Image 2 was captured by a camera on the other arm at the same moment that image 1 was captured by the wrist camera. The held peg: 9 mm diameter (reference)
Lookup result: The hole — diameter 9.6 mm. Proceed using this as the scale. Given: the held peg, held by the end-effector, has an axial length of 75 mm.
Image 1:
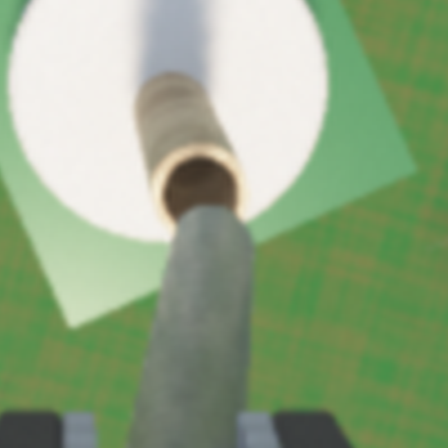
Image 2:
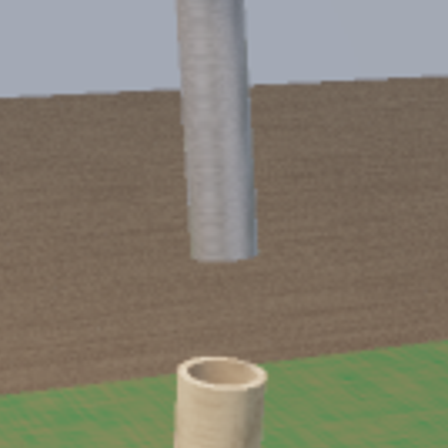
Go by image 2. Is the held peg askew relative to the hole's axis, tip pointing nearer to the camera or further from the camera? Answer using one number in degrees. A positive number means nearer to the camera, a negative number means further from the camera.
7
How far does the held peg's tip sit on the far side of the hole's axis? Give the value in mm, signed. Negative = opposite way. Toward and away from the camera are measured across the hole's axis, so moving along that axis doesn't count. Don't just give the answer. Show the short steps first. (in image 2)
Image 2: tip at (224, 255), hole at (221, 372)
Image 1: tip at (212, 246), hole at (200, 194)
Let g be the gap along the axis, d the offset away from image 2's camera, and s the offset to the right in image 2
s ≈ -0.6 mm
In image 2 it looks 15.7 mm out along the axis: 0.93 g + 0.36 d = 15.7
In image 1 it looks 5.4 mm out along the axis: 0.32 g - 0.86 d - 0.4 s = 5.4
Solving: g = 16.8 mm, d = 0.2 mm
So: 0.2
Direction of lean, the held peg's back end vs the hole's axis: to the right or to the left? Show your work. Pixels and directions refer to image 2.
Tip at (224, 255)
30 mm back along its center line: (211, 31)
If it were straight, that would be at (238, 33)
The difference has a component of 27.2 px to the left
At about 7.68 px/mm, that's 27.2 / 7.68 = 3.5 mm
Its back end leans asin(3.5 / 30) = 7° that way, so its tip points to the right
So: Left
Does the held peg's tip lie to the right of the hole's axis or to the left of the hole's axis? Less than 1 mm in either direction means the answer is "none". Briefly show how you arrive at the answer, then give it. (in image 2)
Tip at (224, 255), hole at (221, 372)
Gap along the axis ≈ 16.7 mm
Pushed straight in, it lands at (217, 371)
Its miss has a component of 4.4 px to the left
Scale that way ≈ 7.34 px/mm
Offset = 4.4 / 7.34 = 0.6 mm
So: none
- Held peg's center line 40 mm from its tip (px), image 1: (189, 428)
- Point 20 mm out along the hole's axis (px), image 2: (230, 232)
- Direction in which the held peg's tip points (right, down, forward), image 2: [0.08, 0.99, 0.12]
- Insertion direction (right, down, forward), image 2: [-0.02, 0.97, 0.25]
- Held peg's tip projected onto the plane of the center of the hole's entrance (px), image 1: (195, 196)
